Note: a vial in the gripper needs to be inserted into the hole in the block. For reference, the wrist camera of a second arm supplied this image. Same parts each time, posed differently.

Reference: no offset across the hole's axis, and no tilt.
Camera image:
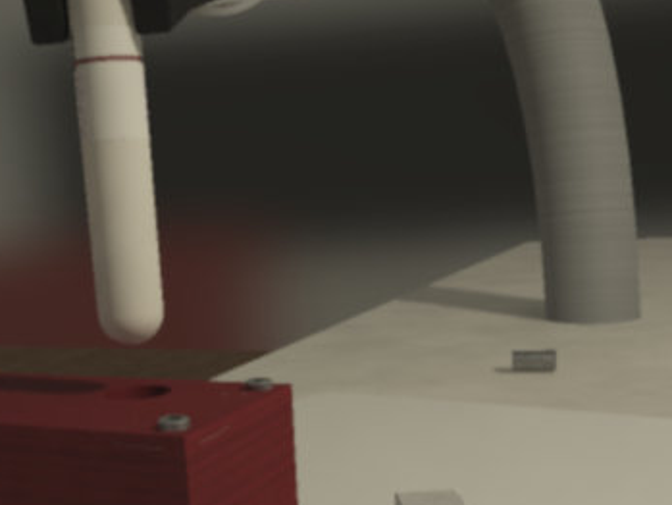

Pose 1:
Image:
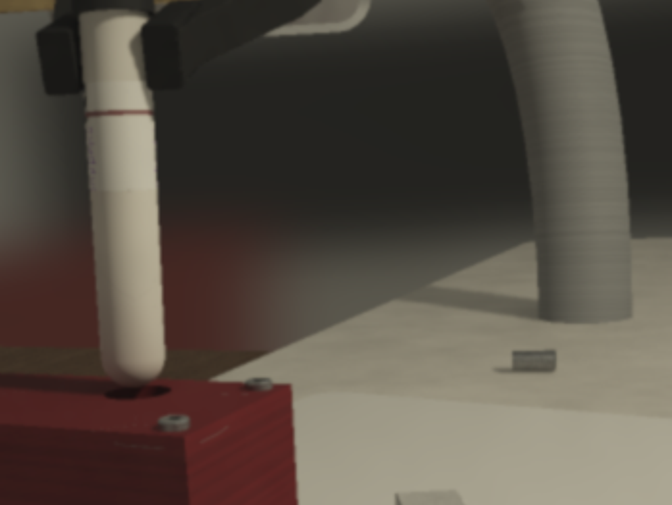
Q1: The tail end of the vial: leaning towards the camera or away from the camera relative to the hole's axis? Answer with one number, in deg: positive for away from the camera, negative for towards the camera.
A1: -1

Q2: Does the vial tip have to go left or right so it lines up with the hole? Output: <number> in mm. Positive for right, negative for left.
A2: 0.6

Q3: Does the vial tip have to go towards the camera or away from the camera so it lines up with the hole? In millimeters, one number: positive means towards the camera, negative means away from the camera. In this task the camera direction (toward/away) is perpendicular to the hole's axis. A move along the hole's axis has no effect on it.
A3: 2.9

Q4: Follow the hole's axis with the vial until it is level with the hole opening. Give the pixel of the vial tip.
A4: (134, 390)

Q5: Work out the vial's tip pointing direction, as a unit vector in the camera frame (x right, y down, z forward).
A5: [0.03, 0.97, 0.25]

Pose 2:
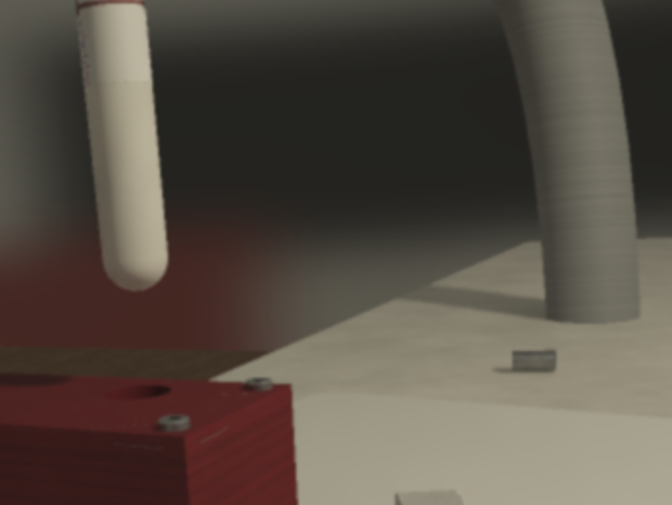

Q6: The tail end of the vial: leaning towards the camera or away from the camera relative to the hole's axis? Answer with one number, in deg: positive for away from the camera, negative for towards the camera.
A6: 1

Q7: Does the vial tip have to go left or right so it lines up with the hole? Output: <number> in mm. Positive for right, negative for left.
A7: -2.1

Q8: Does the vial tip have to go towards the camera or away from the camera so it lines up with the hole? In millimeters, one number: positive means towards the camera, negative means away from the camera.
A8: 3.8

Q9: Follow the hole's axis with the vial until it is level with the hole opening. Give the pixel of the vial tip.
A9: (146, 388)

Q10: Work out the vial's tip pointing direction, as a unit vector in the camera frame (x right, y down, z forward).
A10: [0.08, 0.97, 0.23]

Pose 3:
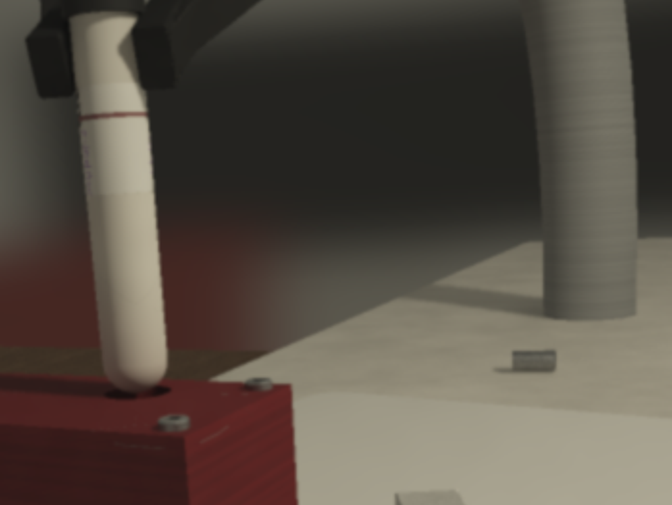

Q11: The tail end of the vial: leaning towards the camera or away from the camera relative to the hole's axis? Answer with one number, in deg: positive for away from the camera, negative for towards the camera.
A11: 0

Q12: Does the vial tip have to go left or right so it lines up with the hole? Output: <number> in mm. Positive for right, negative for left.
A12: 0.0

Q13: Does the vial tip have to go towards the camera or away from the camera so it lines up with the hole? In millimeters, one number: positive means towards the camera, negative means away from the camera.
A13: 0.0

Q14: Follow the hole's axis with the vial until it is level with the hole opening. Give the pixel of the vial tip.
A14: (137, 392)

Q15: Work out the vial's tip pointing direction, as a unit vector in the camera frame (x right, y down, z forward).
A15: [0.07, 0.97, 0.24]

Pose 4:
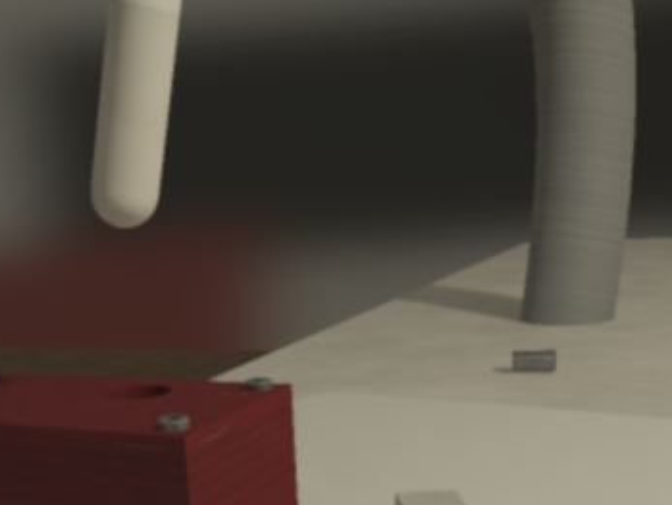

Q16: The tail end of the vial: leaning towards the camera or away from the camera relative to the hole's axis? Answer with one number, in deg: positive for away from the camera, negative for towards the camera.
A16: -3

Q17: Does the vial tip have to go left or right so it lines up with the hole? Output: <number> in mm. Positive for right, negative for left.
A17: 0.4

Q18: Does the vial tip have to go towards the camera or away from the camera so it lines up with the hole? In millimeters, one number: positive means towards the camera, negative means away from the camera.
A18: -1.5

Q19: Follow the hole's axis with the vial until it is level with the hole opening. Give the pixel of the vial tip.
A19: (136, 393)

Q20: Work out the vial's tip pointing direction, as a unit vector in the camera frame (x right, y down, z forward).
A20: [-0.13, 0.96, 0.26]

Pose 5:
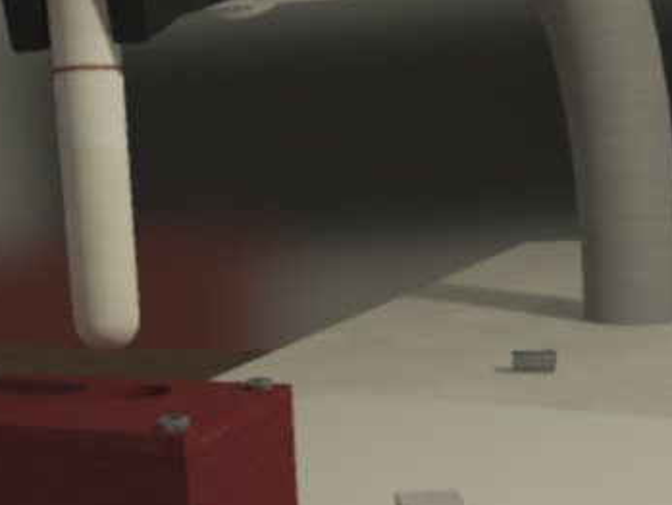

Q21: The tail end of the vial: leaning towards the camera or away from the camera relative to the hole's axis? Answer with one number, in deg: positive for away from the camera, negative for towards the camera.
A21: 0

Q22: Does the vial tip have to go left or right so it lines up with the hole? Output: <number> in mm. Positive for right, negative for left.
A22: 5.6

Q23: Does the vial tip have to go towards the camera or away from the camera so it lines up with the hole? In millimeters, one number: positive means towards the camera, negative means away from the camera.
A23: 1.4

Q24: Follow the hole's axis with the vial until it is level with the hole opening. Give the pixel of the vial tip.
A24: (113, 393)

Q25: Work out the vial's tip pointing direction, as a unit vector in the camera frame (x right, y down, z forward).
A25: [0.05, 0.97, 0.24]

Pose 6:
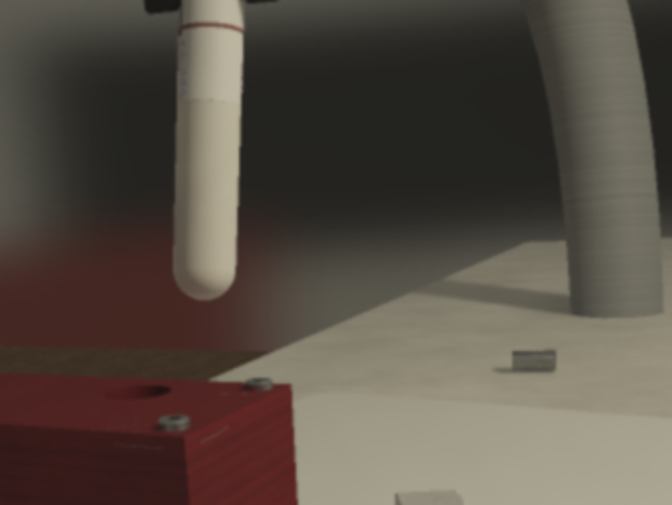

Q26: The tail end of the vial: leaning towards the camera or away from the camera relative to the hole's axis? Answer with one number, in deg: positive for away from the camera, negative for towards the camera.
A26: 5

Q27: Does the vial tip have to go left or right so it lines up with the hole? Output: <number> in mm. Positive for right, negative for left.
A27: -16.7

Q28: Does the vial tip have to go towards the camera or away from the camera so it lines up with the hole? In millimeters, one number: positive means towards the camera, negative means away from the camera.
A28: 11.3

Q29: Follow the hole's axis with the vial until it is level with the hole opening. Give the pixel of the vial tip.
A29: (209, 377)

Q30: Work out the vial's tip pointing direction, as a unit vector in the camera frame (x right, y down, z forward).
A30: [-0.03, 0.99, 0.15]
